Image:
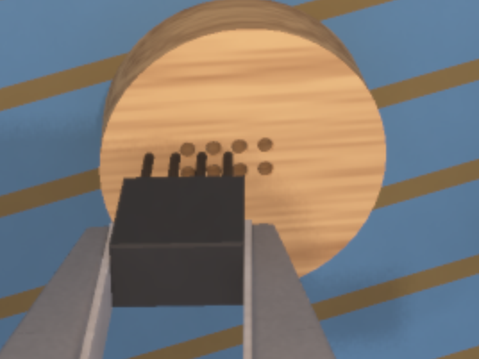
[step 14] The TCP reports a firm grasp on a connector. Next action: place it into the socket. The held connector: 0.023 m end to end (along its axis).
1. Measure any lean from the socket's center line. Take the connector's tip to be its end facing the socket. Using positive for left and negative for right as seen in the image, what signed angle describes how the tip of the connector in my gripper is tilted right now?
-6°
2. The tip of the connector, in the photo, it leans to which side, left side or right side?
right
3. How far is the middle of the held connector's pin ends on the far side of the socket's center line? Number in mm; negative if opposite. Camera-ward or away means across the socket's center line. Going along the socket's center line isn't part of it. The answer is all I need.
-0.5
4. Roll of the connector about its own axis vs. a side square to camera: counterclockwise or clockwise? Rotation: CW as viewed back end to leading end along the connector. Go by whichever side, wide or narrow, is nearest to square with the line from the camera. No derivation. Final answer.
Counterclockwise
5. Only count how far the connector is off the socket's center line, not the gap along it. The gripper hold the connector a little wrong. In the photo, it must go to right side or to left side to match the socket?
Right side
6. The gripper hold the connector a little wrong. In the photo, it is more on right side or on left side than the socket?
Left side
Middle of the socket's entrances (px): [226, 160]
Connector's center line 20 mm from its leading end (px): [179, 258]
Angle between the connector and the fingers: 0°
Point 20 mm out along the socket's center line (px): [239, 245]
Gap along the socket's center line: 1.7 mm
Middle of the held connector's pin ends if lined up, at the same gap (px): [227, 166]
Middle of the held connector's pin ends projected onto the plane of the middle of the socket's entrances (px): [188, 162]
